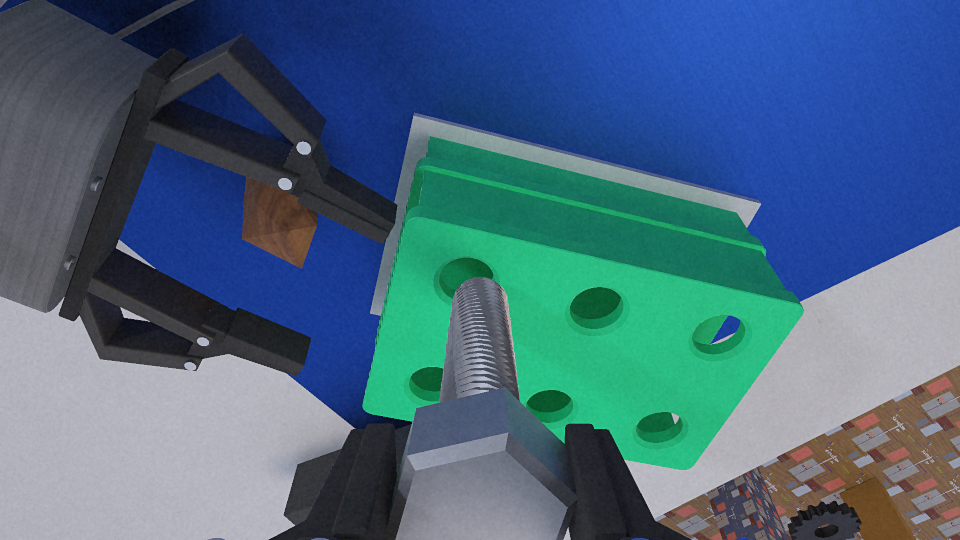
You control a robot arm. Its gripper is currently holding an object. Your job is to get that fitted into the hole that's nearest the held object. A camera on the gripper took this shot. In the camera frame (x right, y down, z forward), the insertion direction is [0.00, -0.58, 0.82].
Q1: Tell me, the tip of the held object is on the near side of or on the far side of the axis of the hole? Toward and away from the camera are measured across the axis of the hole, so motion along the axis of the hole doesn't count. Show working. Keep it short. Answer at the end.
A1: Tip at x=479, y=302, hole at x=466, y=283
Gap along the axis ≈ 9.8 mm
Pushed straight in, it lands at x=479, y=285
Its miss has a component of 1.9 px to the far side
Scale that way ≈ 2.18 px/mm
Offset = 1.9 / 2.18 = 0.9 mm
Answer: far side

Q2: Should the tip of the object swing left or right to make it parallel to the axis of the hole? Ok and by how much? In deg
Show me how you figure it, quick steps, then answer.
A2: Tip at x=479, y=302
50 mm back along its center line: x=479, y=359
If it were straight, that would be at x=479, y=408
The difference has a component of 1.0 px left
At about 3.49 px/mm, that's 1.0 / 3.49 = 0.3 mm
Its rear end leans asin(0.3 / 50) = 0° that way
Answer: 0°

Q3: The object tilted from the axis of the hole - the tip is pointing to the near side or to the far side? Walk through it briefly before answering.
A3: Tip at x=479, y=302
50 mm back along its center line: x=479, y=359
If it were straight, that would be at x=479, y=408
The difference has a component of 41.3 px to the near side
At about 2.49 px/mm, that's 41.3 / 2.49 = 16.6 mm
Its rear end leans asin(16.6 / 50) = 19° that way, so its tip points to the far side
Answer: far side
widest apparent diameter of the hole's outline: 56 px
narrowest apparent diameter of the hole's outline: 44 px
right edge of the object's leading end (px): x=505, y=302
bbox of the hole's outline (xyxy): [438, 260, 494, 305]
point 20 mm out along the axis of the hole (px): x=465, y=318
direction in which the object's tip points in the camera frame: [0.00, -0.28, 0.96]
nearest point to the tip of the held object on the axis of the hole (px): x=466, y=300
